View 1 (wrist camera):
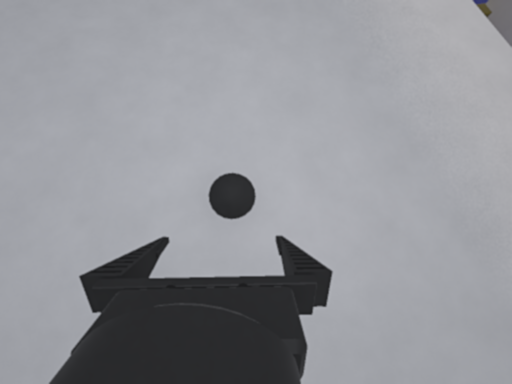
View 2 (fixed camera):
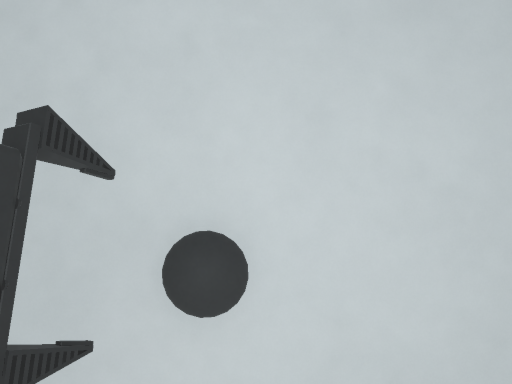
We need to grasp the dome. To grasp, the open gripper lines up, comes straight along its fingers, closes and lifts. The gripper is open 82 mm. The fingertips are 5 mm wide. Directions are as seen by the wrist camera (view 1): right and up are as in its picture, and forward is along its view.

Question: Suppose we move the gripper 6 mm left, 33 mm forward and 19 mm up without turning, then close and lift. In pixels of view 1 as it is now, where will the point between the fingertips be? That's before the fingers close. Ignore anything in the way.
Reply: [223, 210]

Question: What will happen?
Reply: The fingers miss it, and close on air.

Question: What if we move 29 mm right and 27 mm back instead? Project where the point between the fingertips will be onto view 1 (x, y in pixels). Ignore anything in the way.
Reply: [261, 249]

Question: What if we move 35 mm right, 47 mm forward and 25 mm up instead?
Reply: [265, 203]

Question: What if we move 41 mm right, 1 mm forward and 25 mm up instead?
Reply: [276, 206]

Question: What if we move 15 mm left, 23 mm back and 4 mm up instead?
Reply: [194, 241]

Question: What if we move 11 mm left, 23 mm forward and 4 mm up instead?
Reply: [214, 227]

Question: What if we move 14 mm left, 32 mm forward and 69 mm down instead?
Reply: [214, 303]

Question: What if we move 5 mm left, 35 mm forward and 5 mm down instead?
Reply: [223, 235]
